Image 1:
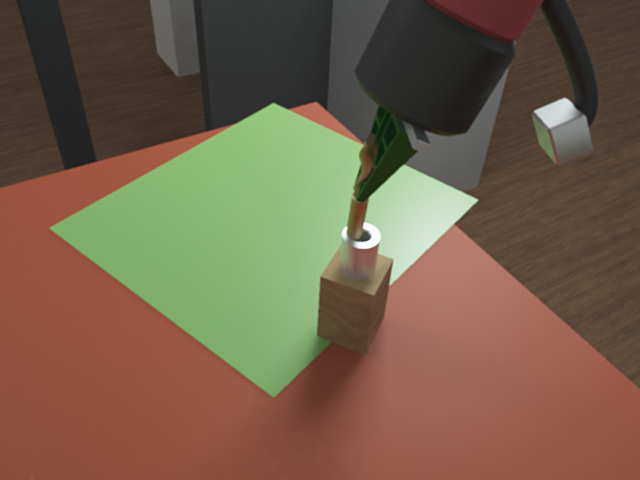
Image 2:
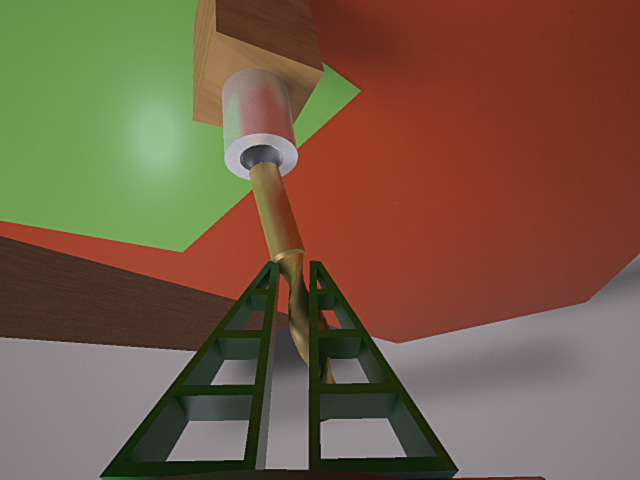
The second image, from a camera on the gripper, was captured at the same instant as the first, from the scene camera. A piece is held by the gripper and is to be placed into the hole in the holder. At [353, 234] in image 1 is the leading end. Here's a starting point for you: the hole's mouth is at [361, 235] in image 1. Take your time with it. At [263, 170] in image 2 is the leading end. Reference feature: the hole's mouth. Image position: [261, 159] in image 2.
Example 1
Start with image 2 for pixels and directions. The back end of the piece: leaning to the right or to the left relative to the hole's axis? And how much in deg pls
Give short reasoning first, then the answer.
Leading end at [263, 170]
50 mm back along its center line: [297, 286]
If it were straight, that would be at [275, 292]
The difference has a component of 22.2 px to the right
At about 3.05 px/mm, that's 22.2 / 3.05 = 7.3 mm
Its back end leans asin(7.3 / 50) = 8° that way, so its leading end points to the left
Answer: 8° right
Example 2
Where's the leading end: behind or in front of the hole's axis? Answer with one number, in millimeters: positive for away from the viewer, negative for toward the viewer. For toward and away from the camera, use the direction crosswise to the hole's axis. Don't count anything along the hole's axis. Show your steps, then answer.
Image 2: leading end at [263, 170], hole at [261, 159]
Image 1: leading end at [353, 234], hole at [361, 235]
Let g be the gap along the axis, d the offset away from image 2's camera, and s the offset to the right in image 2
s ≈ 0.2 mm
In image 2 it looks 4.1 mm out along the axis: 0.77 g + 0.64 d = 4.1
In image 1 it looks -5.4 mm across the axis (right is positive): -0.99 d + 0.1 s = -5.4
Solving: g = 0.8 mm, d = 5.5 mm
Answer: +5.5
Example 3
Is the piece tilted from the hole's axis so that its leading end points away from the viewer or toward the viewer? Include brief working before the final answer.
If it were straight, the piece would be seen about 52° from end-on
It's seen about 51° from end-on
Its back end leans 52 - 51 = 1° toward the viewer, so its leading end points away from the viewer
Answer: away
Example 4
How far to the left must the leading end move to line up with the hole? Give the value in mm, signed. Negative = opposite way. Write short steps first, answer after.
Leading end at [263, 170], hole at [261, 159]
Gap along the axis ≈ 0.9 mm
Pushed straight in, it lands at [263, 168]
Its miss has a component of 0.5 px to the right
Scale that way ≈ 2.62 px/mm
Offset = 0.5 / 2.62 = 0.2 mm
Answer: +0.2
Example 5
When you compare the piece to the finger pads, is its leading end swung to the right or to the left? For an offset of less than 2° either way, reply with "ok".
left
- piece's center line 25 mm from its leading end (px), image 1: [358, 210]
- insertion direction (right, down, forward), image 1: [-0.04, 0.74, 0.67]
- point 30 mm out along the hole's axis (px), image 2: [268, 228]
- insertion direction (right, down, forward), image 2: [-0.15, -0.89, 0.43]
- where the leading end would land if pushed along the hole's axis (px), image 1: [353, 234]
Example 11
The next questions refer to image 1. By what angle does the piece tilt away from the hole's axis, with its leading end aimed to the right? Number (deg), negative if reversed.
-3
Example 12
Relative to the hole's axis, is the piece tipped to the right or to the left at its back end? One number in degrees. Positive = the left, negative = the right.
-3
